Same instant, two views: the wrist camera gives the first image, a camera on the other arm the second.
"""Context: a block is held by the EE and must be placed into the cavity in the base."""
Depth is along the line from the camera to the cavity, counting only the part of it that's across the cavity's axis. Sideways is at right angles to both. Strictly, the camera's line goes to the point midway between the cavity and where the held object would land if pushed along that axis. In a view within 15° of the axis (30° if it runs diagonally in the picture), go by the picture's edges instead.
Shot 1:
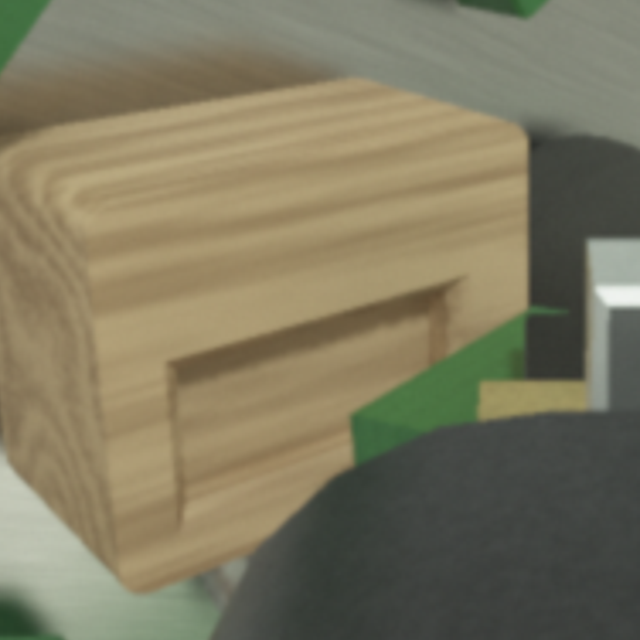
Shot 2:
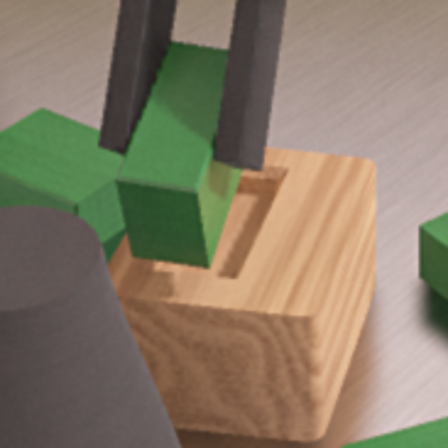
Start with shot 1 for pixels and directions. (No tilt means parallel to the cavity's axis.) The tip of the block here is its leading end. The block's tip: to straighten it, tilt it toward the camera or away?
Away, by 11°.
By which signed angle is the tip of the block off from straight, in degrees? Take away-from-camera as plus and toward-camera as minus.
-11°
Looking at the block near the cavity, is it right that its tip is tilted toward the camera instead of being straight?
Yes
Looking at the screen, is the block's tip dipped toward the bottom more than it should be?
Yes
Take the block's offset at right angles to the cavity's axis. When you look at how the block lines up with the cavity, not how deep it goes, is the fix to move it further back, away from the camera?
No
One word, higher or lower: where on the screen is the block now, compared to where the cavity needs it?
higher
